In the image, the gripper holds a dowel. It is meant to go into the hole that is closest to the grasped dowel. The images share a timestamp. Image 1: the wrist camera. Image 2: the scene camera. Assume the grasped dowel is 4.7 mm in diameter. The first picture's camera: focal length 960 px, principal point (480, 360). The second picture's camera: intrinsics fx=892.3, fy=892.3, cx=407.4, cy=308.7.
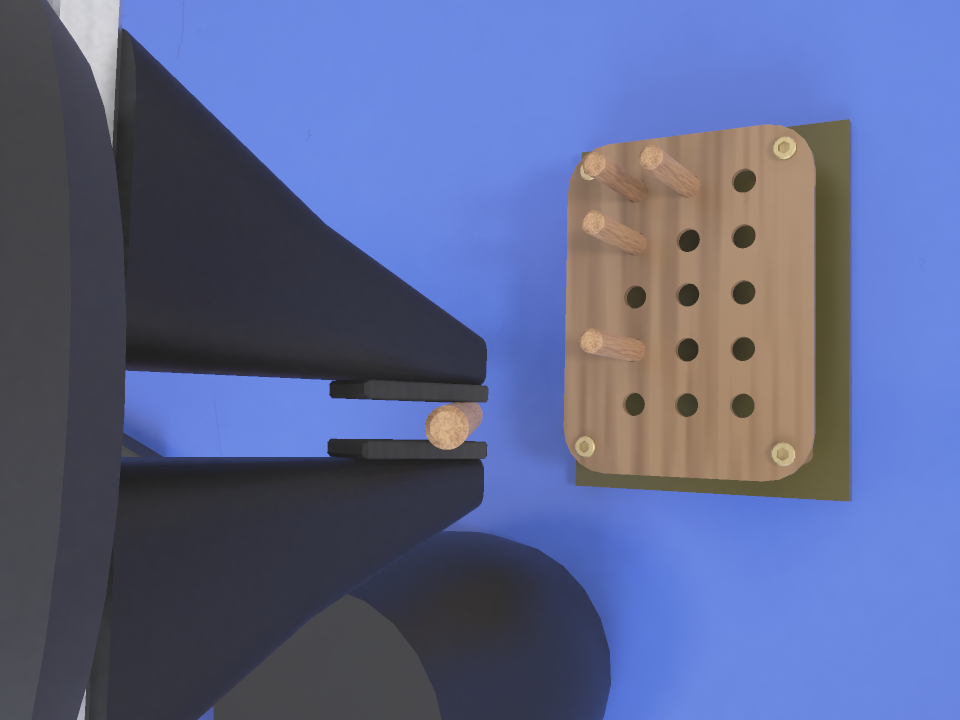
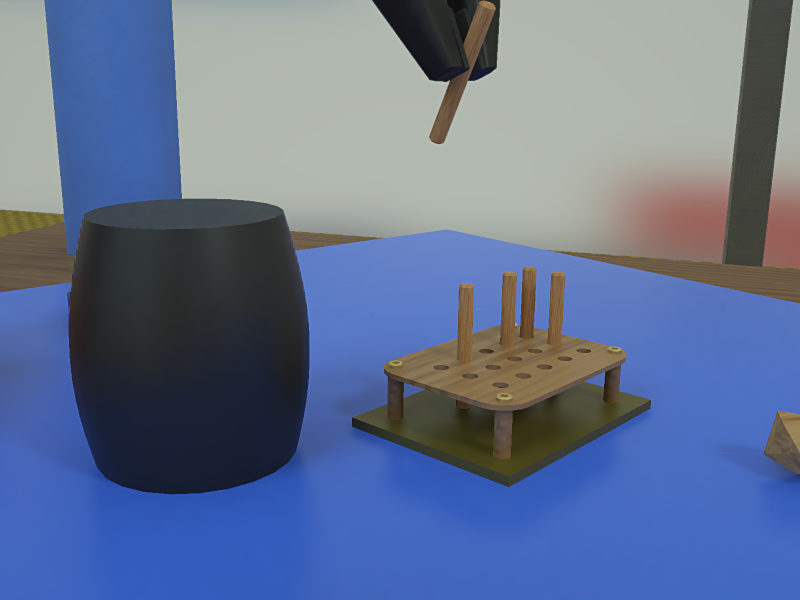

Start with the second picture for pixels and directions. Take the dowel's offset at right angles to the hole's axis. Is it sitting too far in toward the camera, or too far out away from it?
Too far in toward the camera

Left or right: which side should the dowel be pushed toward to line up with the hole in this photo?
right

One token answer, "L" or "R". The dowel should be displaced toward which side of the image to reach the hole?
R

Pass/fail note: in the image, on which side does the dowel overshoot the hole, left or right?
Left

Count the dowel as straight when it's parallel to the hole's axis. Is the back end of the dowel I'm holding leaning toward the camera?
Yes.

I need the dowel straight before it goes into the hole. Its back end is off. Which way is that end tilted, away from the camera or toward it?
Toward the camera.

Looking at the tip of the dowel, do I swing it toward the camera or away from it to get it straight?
Toward

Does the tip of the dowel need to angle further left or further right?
Further right

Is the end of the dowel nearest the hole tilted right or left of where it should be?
left
